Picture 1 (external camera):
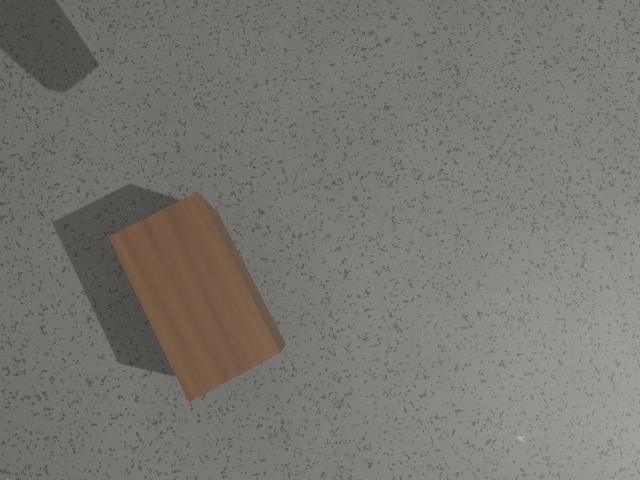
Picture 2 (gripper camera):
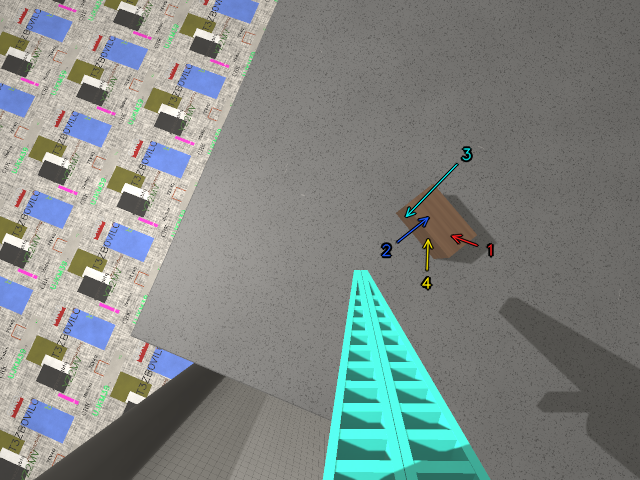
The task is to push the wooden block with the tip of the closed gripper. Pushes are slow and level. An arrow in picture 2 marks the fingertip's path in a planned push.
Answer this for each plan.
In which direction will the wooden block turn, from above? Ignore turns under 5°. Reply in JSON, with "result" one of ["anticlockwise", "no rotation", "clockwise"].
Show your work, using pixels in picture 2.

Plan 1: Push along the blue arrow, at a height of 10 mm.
Center of mass: (433, 223)
Path: (397, 241) to (427, 217)
Looking along the push, its line passes 7 mm left of the center of mass.
Pushing on the left turns it clockwise.
Answer: {"result": "clockwise"}
